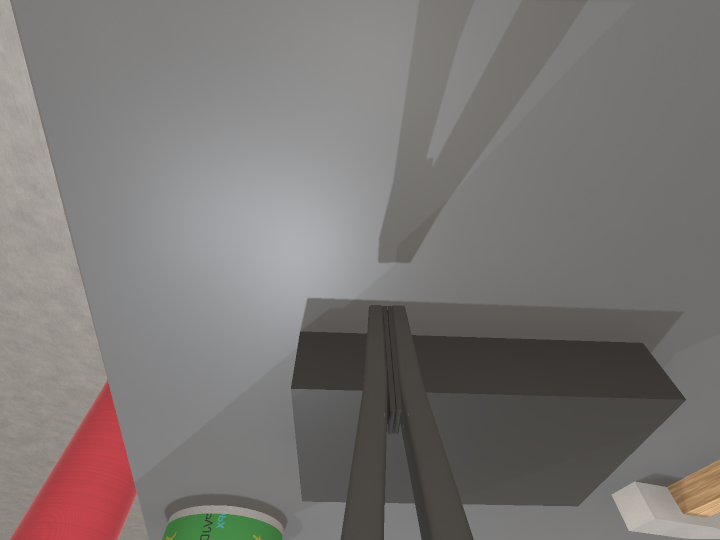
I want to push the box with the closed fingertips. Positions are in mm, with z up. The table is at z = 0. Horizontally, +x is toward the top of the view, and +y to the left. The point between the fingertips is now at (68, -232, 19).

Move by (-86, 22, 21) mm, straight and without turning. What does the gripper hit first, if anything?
The box
